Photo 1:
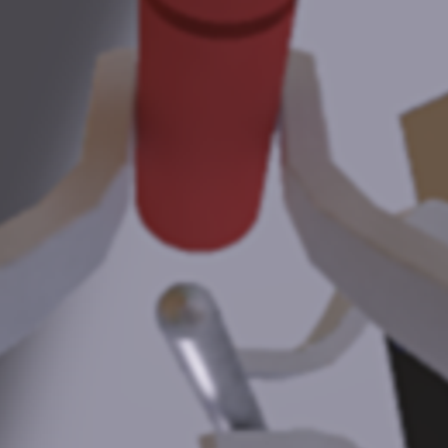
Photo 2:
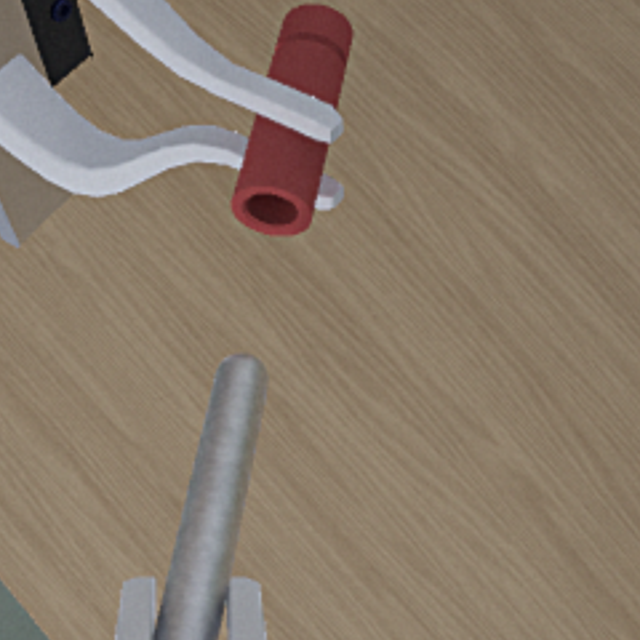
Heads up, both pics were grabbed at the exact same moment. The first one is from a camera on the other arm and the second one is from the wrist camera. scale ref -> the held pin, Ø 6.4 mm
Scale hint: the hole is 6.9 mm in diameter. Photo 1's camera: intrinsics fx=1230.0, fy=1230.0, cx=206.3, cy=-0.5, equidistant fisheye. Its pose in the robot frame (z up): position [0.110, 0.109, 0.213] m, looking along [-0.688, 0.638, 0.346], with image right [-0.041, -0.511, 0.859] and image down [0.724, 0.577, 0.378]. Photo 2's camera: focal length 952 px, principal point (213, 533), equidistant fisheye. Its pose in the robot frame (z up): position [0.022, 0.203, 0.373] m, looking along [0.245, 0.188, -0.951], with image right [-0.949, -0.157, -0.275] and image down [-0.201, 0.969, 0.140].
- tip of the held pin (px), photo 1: (180, 301)
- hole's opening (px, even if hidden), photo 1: (198, 198)
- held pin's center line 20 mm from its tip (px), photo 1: (212, 368)
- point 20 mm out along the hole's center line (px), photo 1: (187, 305)
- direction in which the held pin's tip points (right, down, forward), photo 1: [-0.16, -0.59, -0.79]
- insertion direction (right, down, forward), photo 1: [0.06, -0.65, -0.75]
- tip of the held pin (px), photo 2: (246, 359)
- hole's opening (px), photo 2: (271, 212)
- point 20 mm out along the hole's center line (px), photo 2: (238, 343)
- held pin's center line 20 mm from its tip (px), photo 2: (215, 500)
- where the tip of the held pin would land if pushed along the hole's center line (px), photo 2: (281, 215)
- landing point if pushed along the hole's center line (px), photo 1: (191, 184)
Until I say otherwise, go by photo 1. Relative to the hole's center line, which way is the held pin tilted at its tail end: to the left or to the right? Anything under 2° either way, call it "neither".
right
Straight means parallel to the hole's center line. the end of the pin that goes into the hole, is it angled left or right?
left
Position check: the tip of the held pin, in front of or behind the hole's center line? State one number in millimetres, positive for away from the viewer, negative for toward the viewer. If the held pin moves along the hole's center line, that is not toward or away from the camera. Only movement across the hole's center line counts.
1.3
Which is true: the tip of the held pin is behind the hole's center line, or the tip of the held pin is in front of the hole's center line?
behind
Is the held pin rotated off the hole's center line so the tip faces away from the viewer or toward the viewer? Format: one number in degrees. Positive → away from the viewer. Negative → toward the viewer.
-5
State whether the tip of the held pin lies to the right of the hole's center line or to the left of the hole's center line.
left
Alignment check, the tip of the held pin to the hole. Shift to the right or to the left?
right
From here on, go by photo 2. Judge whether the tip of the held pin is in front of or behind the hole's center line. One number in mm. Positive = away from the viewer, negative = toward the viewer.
0.3
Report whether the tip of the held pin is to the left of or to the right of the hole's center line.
right
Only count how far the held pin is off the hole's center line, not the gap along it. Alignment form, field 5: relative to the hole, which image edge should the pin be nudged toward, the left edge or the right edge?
Left edge
